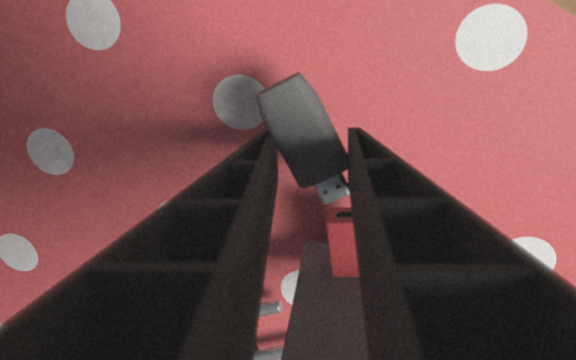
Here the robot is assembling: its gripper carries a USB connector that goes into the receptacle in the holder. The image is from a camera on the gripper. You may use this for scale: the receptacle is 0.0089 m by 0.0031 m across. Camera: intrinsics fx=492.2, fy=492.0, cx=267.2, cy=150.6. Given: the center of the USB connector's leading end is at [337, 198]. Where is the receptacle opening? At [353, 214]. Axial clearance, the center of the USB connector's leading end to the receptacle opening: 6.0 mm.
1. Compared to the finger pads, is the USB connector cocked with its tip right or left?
right
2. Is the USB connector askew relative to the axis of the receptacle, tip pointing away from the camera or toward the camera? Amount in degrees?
toward, 3°
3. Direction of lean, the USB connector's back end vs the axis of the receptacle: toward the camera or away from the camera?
away
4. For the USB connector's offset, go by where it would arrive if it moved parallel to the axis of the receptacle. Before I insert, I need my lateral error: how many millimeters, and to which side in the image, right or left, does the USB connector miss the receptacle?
3.7 mm, left
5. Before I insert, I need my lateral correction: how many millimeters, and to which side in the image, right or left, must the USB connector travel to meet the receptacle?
3.7 mm, right
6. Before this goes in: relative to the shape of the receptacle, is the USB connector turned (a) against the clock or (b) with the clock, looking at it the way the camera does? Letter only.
a
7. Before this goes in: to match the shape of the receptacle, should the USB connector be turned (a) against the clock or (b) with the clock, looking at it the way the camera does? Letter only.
b
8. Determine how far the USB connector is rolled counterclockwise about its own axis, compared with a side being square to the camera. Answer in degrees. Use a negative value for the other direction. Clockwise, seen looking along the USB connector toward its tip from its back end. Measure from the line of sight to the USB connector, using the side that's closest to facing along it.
-10
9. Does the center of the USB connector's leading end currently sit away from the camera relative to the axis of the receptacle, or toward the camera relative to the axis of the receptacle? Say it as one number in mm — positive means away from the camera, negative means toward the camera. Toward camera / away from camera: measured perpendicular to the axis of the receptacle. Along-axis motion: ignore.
-1.3
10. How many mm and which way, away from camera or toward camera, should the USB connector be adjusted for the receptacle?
1.3 mm away from the camera.
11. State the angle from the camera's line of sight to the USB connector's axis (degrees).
67°
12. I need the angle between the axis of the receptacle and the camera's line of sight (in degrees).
59°
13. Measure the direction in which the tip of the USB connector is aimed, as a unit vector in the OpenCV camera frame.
[0.47, 0.85, 0.25]
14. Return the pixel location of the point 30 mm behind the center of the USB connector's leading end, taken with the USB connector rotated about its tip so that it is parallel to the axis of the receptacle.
[326, 86]
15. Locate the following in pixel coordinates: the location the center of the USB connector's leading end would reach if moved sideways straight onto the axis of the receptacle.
[351, 194]
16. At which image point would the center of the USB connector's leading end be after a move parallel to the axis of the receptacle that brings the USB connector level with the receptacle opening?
[339, 218]
